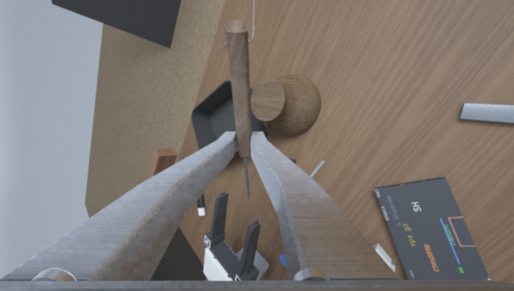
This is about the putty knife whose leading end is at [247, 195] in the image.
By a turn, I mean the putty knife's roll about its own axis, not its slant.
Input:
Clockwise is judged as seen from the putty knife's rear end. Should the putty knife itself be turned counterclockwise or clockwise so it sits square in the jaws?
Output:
clockwise

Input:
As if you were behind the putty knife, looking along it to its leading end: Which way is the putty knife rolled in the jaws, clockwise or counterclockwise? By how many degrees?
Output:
counterclockwise, 11°
